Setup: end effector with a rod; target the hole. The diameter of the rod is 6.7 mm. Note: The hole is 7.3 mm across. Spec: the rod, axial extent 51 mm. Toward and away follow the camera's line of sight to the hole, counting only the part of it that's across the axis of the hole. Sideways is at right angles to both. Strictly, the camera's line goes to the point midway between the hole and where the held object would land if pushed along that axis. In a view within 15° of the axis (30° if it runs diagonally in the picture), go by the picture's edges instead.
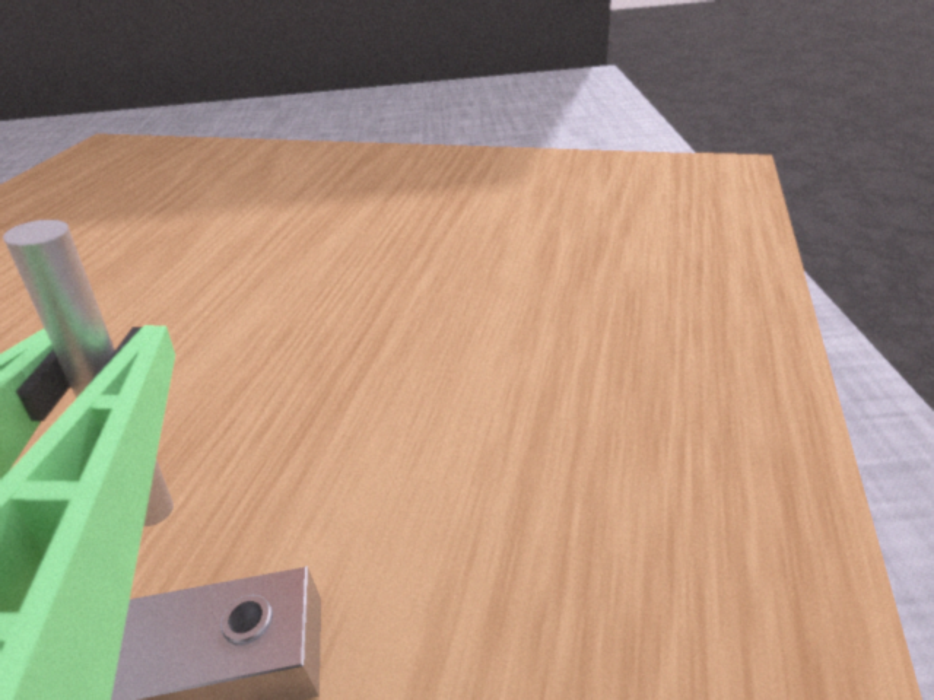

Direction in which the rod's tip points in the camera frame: [-0.03, 0.80, 0.60]
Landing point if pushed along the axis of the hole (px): (229, 630)
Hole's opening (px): (245, 616)
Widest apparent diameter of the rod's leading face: 45 px
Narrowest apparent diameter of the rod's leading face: 28 px
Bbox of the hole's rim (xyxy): [227, 600, 262, 633]
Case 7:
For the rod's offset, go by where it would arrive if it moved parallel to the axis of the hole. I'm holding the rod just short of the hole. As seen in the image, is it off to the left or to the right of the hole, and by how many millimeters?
To the left, 3.8 mm
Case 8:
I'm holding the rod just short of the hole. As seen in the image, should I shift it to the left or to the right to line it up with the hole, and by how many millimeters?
To the right, 3.8 mm
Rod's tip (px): (152, 510)
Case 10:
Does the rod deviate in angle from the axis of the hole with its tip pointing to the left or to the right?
Left
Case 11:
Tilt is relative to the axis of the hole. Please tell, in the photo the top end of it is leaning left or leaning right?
right
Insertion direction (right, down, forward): [0.07, 0.77, 0.63]
